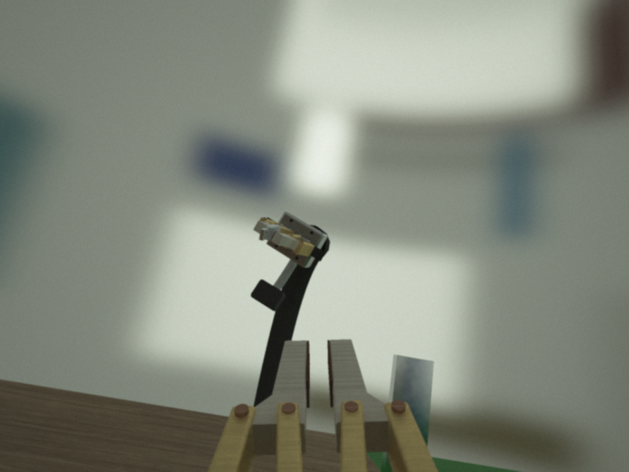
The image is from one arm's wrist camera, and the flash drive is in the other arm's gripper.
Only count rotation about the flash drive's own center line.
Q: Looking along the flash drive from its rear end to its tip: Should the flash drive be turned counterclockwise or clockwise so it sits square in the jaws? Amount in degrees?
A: 17° counterclockwise
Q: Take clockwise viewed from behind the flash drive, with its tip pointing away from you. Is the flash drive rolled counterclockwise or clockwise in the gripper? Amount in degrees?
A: 17° clockwise
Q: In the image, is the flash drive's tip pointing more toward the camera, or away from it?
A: toward
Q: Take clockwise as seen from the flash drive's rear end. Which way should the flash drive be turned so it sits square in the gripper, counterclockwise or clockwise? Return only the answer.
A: counterclockwise
